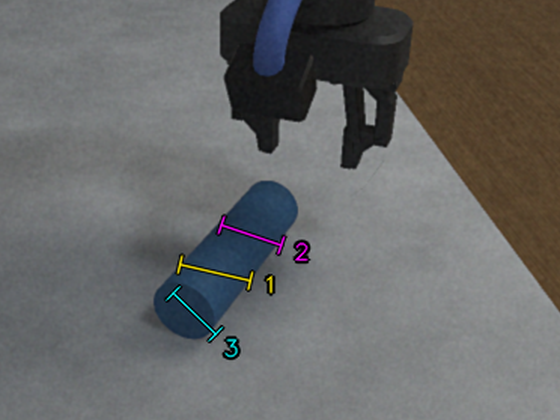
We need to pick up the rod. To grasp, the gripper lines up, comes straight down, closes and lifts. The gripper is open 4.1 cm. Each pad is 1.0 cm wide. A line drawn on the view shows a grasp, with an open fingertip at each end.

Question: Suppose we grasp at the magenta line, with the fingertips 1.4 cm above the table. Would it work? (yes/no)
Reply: yes
